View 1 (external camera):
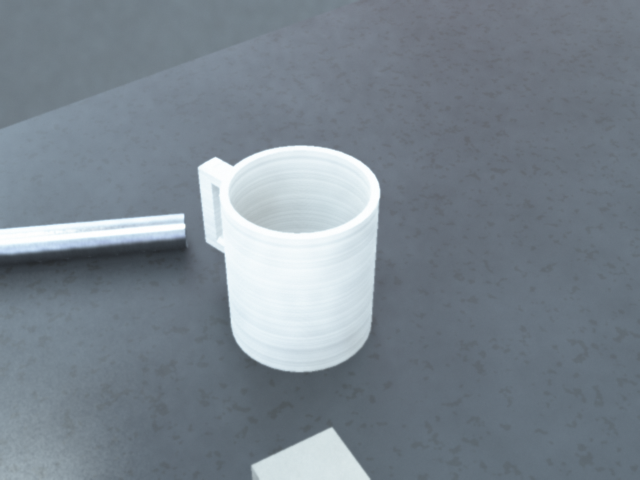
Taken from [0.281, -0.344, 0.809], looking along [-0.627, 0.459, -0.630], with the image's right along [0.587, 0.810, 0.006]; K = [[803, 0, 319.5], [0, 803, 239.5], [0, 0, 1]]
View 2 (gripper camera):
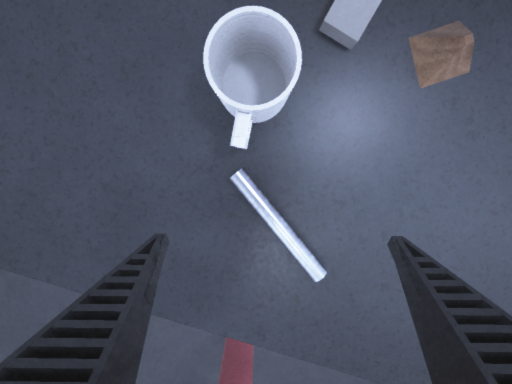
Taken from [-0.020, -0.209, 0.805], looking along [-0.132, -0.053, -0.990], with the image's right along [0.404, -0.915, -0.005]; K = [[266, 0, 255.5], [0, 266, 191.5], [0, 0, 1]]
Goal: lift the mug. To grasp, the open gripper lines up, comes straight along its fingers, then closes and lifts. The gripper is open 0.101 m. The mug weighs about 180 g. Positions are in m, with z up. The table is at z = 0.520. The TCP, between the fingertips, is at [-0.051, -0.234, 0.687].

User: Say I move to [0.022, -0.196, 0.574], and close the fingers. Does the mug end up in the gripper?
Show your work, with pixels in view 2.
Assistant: Open fingertips: [202, 100] and [323, 101]
Their height above the table: 0.054 m
Way in: clear.
The fingers overlap it by 0.025 m from their tips.
Width at the pads: 0.021 m
Once gripped, the pads press on it head-on.
Weight: about 180 g
Center of mass: [252, 84]
The pads can hold that.
Answer: Yes
